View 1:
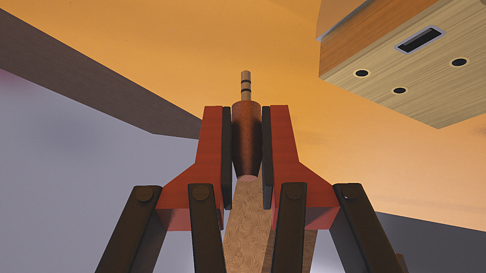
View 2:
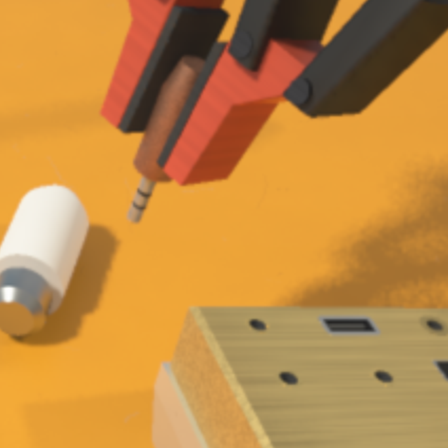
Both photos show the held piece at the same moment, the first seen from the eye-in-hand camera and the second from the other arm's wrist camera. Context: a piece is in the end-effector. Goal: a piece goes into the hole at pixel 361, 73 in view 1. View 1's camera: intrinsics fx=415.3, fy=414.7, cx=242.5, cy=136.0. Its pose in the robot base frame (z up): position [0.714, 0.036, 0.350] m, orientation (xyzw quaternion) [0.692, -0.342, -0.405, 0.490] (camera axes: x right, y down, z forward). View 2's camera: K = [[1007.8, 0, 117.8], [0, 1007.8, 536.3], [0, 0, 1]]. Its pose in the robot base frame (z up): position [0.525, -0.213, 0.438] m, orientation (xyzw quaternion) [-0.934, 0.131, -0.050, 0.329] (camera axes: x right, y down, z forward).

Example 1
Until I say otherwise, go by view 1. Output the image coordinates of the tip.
(245, 72)

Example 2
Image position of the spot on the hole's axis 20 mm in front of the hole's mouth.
(360, 125)

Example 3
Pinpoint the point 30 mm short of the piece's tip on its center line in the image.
(246, 151)

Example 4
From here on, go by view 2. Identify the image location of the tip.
(132, 220)

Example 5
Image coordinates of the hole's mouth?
(257, 325)

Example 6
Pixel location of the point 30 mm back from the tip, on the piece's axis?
(180, 104)

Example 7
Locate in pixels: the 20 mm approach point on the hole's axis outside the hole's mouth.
(287, 247)

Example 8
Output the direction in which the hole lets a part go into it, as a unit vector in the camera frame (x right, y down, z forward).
[-0.22, 0.66, 0.72]

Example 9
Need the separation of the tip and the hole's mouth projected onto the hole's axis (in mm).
4 mm

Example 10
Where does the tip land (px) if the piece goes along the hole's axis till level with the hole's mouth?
(129, 234)

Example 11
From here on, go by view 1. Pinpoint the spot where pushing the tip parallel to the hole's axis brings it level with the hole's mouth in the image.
(247, 62)

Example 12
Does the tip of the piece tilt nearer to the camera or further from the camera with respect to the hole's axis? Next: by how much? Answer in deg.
Further, 1°

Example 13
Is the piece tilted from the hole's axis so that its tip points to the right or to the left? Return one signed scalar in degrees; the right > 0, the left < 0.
-8

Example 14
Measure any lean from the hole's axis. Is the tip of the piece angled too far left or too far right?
Too far left

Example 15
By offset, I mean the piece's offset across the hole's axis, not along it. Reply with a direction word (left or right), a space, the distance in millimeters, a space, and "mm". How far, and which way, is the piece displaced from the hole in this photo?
left 40 mm

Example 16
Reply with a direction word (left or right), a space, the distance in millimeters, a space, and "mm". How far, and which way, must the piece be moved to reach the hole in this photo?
right 40 mm
